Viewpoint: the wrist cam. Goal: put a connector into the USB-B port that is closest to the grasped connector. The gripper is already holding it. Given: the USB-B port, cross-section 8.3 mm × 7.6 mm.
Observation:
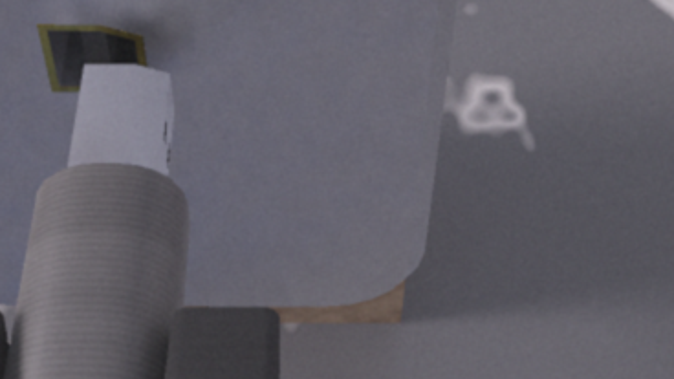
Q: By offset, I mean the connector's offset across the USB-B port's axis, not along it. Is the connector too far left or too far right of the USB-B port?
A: right
